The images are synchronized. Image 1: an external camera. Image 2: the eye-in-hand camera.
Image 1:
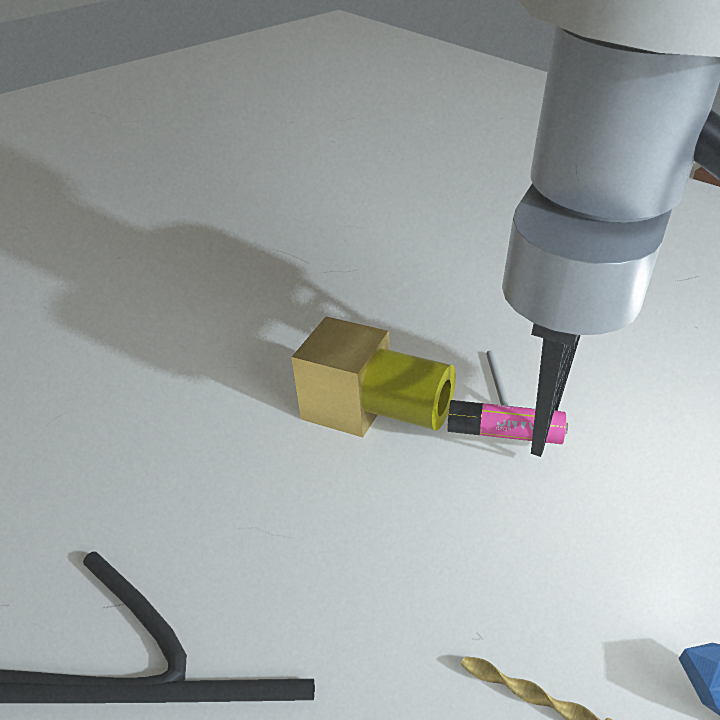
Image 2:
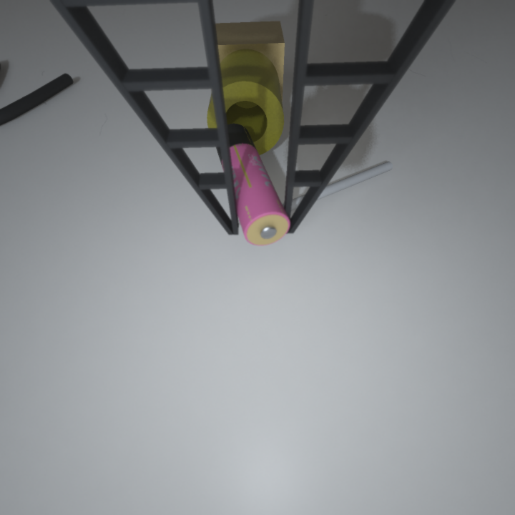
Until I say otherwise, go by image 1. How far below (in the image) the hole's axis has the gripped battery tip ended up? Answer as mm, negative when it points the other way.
+7.2
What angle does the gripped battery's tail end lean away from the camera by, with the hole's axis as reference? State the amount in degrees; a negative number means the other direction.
+12
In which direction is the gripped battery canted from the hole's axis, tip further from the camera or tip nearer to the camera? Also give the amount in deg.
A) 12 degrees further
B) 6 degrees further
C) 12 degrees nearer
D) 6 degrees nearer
C
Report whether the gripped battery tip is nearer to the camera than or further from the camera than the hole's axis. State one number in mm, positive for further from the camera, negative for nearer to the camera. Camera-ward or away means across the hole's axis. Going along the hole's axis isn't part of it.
-0.7
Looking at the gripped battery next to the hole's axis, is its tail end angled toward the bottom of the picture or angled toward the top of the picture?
up
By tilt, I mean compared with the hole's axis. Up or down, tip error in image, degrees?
Down 9°
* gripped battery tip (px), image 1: [448, 415]
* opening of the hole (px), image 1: [444, 397]
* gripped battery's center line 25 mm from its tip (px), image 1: [505, 421]
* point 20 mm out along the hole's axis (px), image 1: [487, 409]
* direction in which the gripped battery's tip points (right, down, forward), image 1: [-0.98, -0.10, 0.17]
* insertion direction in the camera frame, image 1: [-0.90, -0.23, 0.37]
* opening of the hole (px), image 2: [245, 123]
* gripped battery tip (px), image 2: [232, 140]
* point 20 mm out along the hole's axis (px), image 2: [244, 151]
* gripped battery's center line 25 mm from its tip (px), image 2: [247, 179]
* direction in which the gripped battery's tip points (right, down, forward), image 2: [-0.26, -0.77, 0.58]
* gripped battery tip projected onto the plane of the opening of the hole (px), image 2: [232, 135]
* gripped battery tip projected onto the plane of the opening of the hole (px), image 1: [439, 413]
